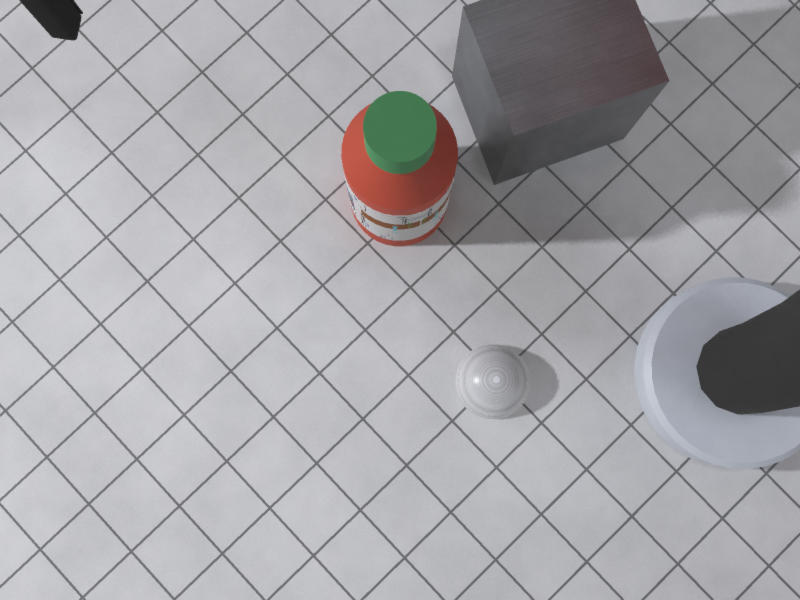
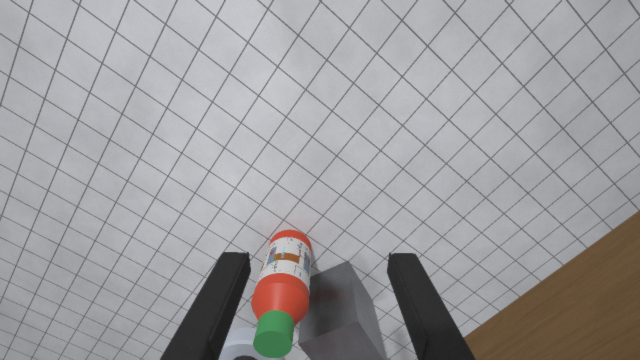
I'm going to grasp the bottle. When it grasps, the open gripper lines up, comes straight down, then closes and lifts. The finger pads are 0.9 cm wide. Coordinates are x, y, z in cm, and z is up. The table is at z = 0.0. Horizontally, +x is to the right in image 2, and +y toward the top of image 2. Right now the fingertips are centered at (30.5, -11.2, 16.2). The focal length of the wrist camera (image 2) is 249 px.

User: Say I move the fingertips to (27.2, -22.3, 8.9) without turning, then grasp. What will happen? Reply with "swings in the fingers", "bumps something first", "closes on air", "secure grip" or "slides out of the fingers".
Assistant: secure grip
